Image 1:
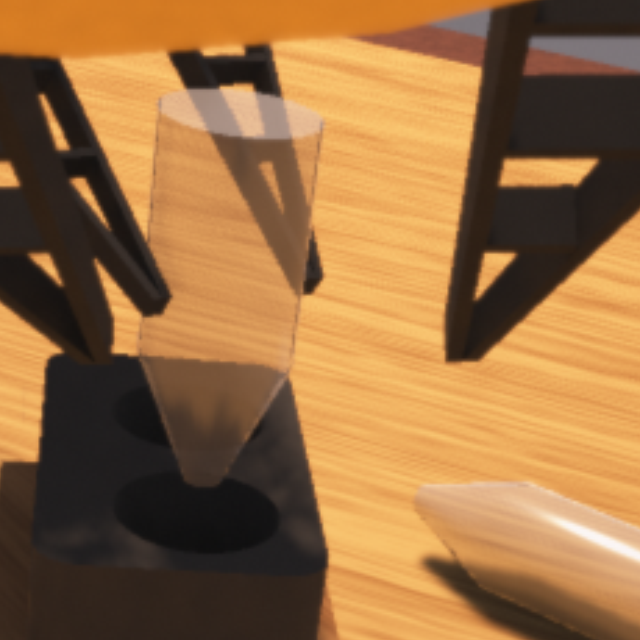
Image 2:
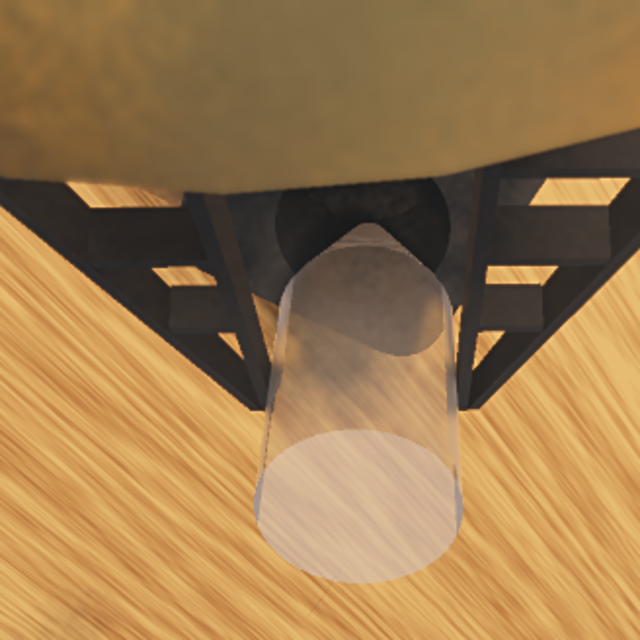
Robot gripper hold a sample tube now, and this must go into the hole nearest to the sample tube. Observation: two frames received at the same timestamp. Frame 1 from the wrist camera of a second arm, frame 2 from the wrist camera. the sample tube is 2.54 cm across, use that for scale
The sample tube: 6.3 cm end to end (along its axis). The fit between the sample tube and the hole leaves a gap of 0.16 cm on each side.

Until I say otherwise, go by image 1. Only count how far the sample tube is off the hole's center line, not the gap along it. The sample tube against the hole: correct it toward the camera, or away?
toward the camera

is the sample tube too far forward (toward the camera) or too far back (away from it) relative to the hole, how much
too far back, 1.5 mm

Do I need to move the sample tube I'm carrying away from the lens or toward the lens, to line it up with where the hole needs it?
I need to move it toward the lens.
